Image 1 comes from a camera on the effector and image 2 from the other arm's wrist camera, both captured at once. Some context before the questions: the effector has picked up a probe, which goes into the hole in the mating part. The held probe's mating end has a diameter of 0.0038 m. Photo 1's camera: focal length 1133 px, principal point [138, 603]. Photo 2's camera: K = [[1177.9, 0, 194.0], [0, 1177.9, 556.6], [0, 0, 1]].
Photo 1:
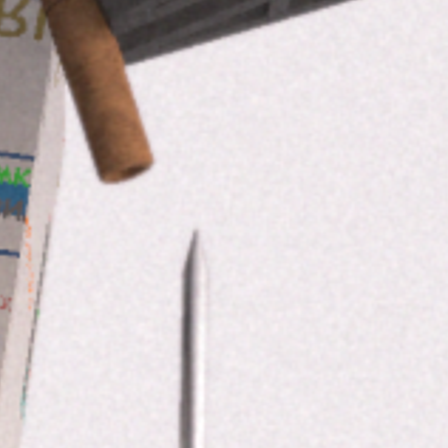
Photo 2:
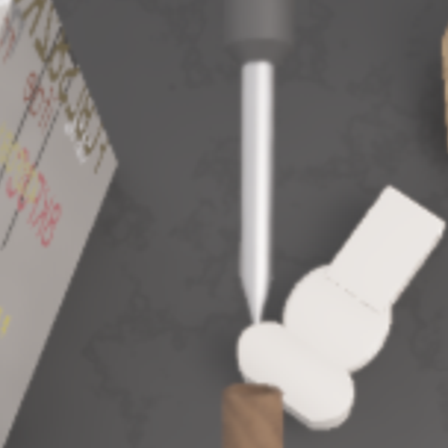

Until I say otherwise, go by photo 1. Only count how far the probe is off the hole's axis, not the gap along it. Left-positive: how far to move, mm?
6 mm
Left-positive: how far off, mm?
-6 mm
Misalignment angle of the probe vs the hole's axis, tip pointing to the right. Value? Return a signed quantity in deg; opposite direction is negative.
19
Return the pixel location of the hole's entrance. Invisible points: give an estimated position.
[127, 173]
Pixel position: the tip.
[196, 228]
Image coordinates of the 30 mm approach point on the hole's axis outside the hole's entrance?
[198, 393]
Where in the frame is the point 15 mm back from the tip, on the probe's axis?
[194, 344]
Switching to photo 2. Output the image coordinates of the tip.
[256, 324]
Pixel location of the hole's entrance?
[252, 389]
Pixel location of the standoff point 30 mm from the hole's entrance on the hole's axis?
[254, 138]
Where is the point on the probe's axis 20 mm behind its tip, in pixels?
[257, 152]
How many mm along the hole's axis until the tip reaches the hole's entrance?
10 mm
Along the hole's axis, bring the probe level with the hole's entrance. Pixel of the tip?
[255, 402]
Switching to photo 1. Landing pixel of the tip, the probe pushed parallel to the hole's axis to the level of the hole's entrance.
[173, 156]
